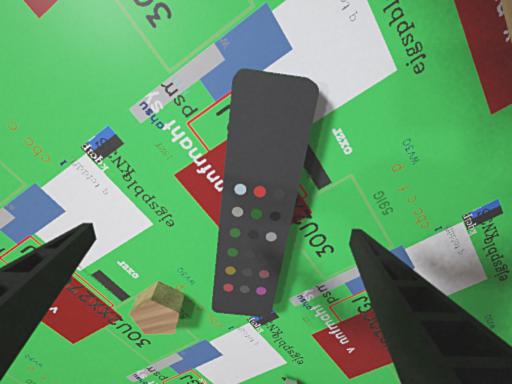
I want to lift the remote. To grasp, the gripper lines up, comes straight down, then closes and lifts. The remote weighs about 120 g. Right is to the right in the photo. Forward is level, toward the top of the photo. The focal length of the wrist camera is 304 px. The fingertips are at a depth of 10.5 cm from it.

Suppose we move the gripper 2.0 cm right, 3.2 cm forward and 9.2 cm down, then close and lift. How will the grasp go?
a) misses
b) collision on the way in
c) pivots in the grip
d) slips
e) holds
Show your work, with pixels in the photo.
Open fingertips: [194, 92] and [349, 96]
Their height above the table: 0.6 cm
Way in: clear.
The fingers overlap it by 1.2 cm from their tips.
Width at the pads: 4.6 cm
Once gripped, the pads press on it head-on.
Weight: about 120 g
Center of mass: [255, 211], 7.6 cm horizontally from the middle of where it's gripped
The pads can hold that.
Answer: e

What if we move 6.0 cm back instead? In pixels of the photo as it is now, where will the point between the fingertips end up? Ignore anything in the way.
[229, 349]

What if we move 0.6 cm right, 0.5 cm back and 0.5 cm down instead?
[242, 237]
